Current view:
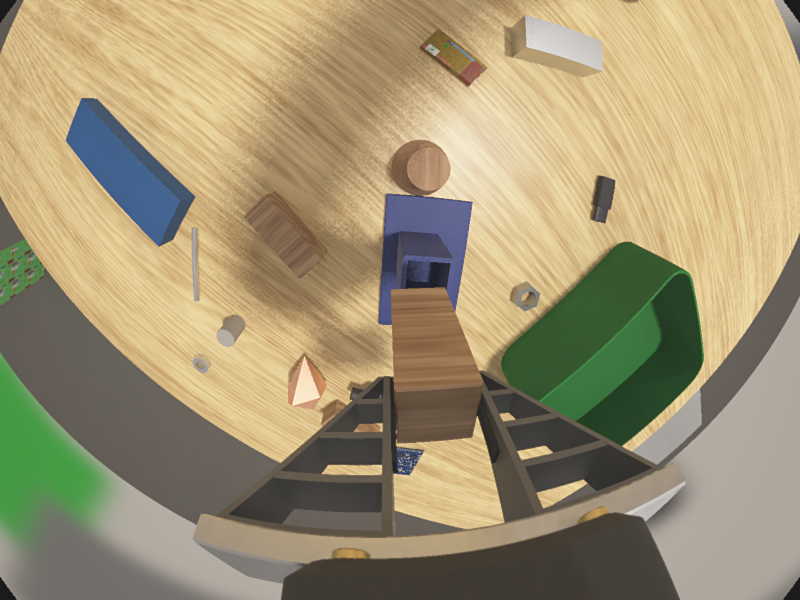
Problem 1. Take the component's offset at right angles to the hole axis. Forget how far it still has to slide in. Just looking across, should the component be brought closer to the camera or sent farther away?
farther away

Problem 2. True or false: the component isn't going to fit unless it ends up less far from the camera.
False

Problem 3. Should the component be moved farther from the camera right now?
Yes

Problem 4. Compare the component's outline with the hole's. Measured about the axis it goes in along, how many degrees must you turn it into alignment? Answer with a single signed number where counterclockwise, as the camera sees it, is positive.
-6 degrees

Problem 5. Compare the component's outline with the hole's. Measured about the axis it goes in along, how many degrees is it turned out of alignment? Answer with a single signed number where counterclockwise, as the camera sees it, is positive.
+6 degrees

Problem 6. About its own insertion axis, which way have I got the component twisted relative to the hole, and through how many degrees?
Counterclockwise, through 6 degrees.

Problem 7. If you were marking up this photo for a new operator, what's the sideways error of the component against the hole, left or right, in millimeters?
Left, 7.6 mm

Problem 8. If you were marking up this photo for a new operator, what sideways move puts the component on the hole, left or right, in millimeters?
Right, 7.6 mm
